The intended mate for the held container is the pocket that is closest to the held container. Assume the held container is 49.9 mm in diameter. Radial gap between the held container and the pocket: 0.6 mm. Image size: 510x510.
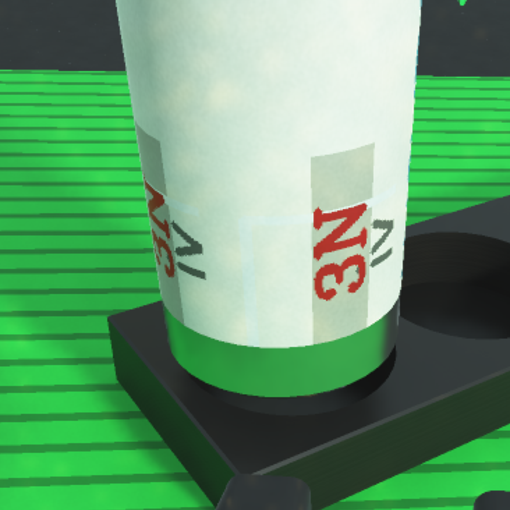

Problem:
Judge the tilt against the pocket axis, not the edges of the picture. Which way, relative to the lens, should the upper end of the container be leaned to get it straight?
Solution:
Toward the lens
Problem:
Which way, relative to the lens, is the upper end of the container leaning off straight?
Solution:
Away from the lens
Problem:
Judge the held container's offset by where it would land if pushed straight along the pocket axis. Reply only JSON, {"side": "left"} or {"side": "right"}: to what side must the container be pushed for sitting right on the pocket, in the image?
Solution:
{"side": "right"}
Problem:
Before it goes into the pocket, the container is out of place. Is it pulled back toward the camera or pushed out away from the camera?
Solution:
Pulled back
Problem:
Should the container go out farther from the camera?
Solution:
Yes
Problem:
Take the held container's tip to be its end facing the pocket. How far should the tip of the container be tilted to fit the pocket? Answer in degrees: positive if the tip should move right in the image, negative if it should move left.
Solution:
-3°
